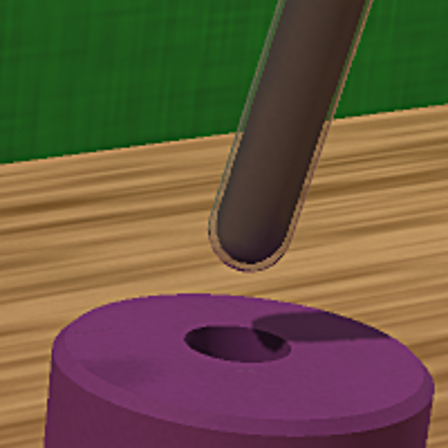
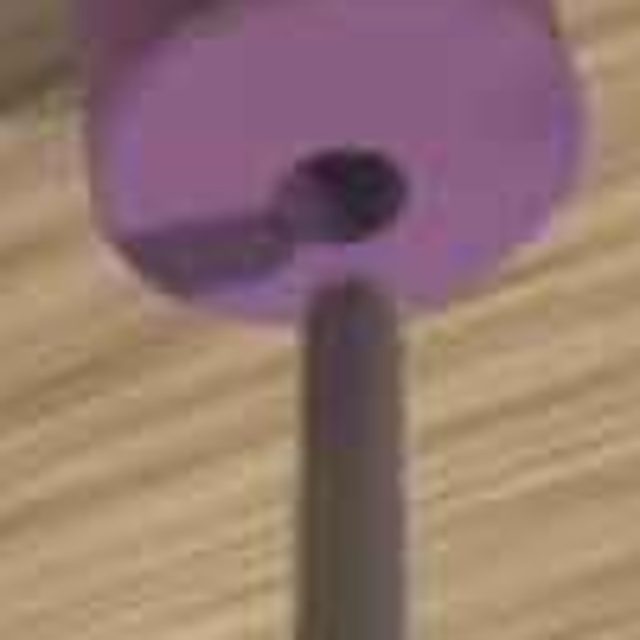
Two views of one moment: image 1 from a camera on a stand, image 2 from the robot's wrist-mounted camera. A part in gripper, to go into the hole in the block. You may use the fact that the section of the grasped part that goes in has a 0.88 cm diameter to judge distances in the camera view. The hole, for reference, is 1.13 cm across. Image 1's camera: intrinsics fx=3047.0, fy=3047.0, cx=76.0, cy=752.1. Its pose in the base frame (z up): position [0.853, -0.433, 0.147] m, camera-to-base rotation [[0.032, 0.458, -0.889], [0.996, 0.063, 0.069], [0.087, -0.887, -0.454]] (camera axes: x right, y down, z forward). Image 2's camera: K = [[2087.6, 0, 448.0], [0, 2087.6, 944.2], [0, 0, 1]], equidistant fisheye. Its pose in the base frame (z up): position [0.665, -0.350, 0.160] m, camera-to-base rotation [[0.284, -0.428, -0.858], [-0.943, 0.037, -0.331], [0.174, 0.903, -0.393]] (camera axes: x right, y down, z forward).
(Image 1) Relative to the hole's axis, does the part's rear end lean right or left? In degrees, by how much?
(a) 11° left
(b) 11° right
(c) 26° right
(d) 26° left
b
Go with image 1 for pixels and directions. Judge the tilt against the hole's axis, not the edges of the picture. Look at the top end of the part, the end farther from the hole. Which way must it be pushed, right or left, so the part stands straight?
Left
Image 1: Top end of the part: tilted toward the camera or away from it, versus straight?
Toward
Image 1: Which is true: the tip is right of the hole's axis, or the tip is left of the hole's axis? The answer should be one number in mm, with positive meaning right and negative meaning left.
-0.9
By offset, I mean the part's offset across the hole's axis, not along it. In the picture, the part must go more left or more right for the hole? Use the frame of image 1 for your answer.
More right
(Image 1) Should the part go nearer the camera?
Yes
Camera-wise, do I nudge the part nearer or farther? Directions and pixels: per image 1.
nearer
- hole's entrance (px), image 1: x=237, y=343
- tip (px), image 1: x=238, y=266
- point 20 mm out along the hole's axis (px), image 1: x=259, y=156
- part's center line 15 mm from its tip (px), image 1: x=281, y=134
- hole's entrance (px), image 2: x=339, y=198
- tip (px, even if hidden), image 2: x=352, y=288
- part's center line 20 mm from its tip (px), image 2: x=351, y=466
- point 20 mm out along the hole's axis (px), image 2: x=378, y=387
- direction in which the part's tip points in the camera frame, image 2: [-0.03, -0.85, 0.52]
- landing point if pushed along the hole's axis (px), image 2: x=339, y=221
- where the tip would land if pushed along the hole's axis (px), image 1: x=230, y=335
